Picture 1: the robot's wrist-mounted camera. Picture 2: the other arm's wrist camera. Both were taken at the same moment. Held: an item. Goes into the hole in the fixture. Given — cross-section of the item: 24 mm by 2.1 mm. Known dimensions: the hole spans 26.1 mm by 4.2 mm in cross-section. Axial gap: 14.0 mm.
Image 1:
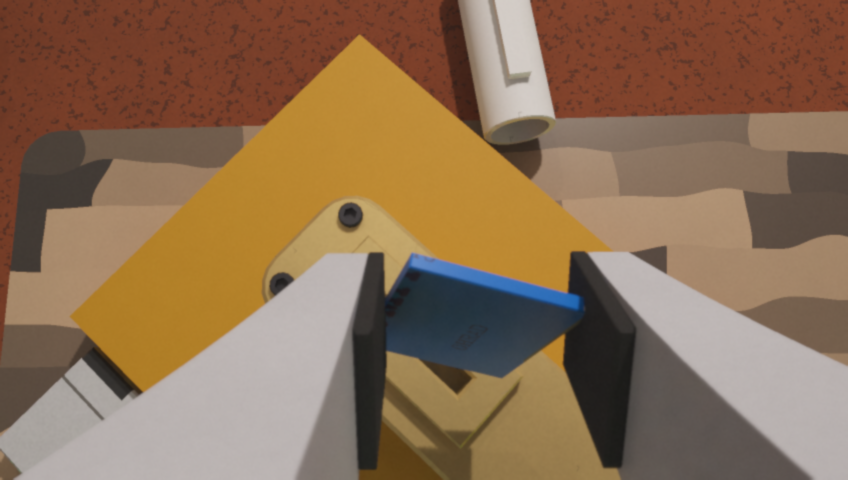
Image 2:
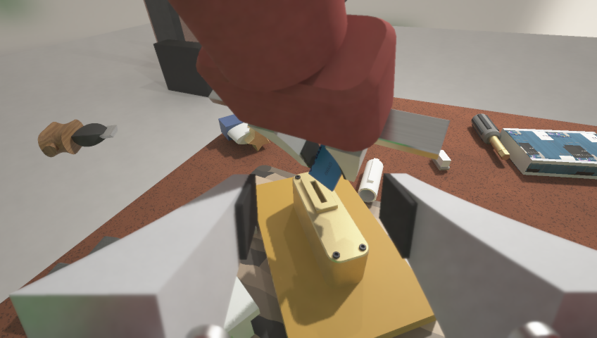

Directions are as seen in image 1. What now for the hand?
Tilt the item's upper end 15° left and 13° toward the bottom of the picture, pivoting on its leading end. Twist it 32° clockwise, as seen from its upper end. Move the item 4 mm left and 4 mm toward the top of the picture. Then slide it straight in.
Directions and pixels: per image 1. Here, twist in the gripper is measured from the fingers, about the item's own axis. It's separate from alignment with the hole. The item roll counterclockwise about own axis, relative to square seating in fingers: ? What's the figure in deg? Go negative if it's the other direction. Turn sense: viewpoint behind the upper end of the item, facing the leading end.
-9
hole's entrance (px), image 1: (412, 338)
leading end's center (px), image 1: (433, 356)
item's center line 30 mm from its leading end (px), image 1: (497, 289)
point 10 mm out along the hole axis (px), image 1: (412, 333)
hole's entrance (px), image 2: (318, 191)
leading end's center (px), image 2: (320, 182)
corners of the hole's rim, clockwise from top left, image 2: (310, 181), (315, 180), (326, 201), (321, 202)
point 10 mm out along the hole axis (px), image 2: (318, 181)
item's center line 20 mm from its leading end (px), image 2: (330, 161)
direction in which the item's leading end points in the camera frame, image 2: [-0.32, 0.79, 0.52]
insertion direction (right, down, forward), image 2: [0.02, 0.79, 0.61]
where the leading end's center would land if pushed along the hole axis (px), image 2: (320, 195)
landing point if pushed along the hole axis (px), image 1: (432, 360)
